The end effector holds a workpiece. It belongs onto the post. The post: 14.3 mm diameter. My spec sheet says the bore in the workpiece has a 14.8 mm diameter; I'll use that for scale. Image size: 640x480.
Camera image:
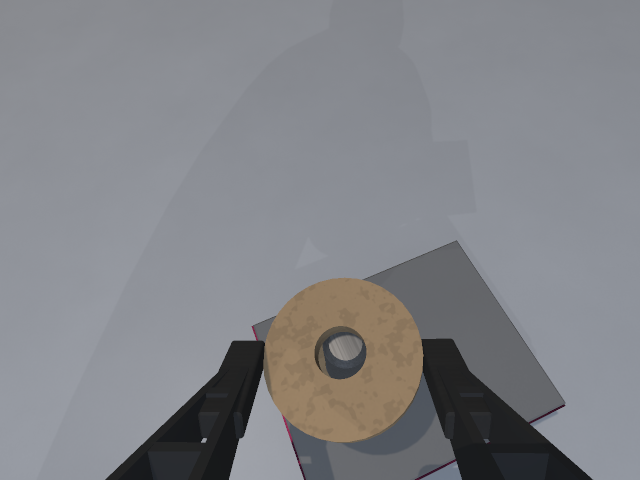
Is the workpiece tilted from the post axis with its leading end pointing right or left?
Right

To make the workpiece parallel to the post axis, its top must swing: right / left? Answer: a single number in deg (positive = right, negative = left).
+9

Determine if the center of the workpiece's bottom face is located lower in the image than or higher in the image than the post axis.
Lower

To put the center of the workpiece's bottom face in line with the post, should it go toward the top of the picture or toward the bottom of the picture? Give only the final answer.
Up

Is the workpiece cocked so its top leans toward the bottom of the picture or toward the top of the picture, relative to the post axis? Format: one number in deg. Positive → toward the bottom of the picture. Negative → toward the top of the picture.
-2

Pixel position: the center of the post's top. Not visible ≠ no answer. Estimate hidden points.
(345, 343)

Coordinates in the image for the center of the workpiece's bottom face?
(343, 356)

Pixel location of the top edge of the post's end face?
(344, 326)

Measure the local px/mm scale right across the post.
3.3

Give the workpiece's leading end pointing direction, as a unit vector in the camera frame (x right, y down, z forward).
[0.20, 0.48, 0.85]

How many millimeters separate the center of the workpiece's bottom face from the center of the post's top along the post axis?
Hard to tell from nearly end-on: about 0 to 10 mm. A side view would settle it.

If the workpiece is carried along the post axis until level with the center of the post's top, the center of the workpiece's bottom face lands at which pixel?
(343, 359)

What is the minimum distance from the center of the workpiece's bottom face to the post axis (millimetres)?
4.8
